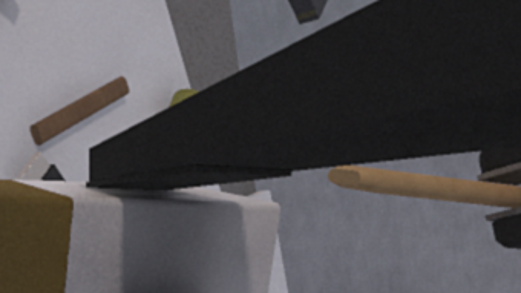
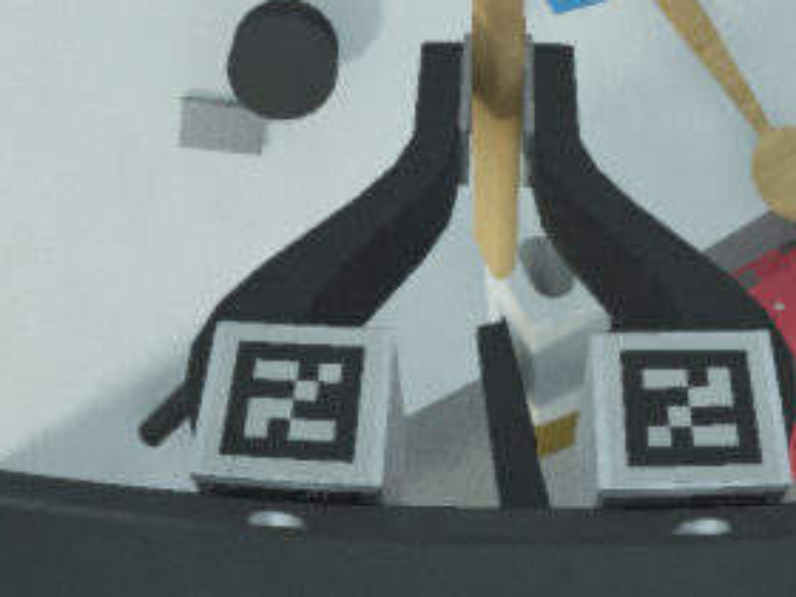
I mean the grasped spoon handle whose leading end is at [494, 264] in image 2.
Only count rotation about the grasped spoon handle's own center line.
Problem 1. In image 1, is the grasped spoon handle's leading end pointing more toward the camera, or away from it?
toward

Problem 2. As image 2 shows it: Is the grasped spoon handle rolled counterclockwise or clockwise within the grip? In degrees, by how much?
counterclockwise, 24.2 degrees
